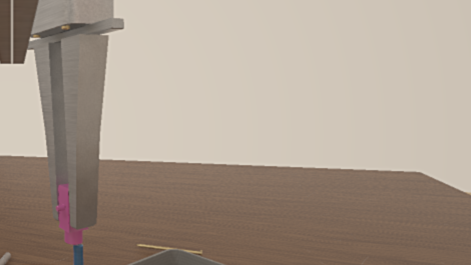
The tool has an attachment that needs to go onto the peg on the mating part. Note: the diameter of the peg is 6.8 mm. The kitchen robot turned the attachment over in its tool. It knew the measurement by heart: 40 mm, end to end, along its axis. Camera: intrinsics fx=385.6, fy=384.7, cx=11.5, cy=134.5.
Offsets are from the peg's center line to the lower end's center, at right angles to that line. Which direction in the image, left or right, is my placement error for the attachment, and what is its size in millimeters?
Left, 2.9 mm
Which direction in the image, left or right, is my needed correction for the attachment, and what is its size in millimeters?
Right, 2.9 mm
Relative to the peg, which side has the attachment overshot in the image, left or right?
Left
